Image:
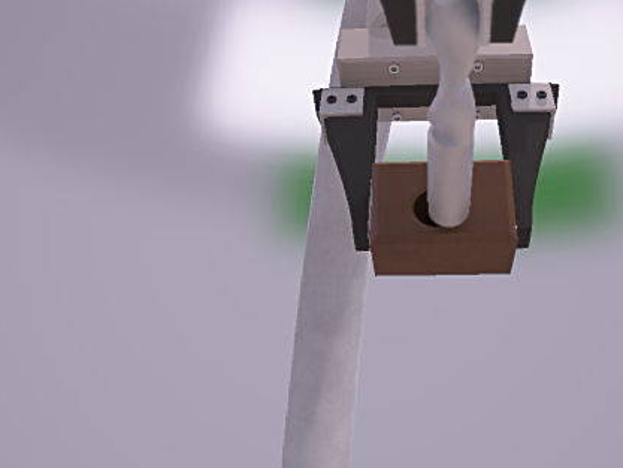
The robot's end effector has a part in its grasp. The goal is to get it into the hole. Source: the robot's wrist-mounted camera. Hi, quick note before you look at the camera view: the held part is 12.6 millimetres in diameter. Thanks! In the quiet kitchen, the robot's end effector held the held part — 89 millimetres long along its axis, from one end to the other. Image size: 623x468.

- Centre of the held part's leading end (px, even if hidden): [448, 211]
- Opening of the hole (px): [434, 205]
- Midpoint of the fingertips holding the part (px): [452, 30]
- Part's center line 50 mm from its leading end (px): [451, 108]
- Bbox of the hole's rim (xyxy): [413, 187, 456, 224]
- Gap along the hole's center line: 0.0013 m
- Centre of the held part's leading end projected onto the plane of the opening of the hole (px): [448, 213]
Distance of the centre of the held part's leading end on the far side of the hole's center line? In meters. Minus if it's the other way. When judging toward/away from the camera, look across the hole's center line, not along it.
-0.0026
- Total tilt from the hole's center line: 0°
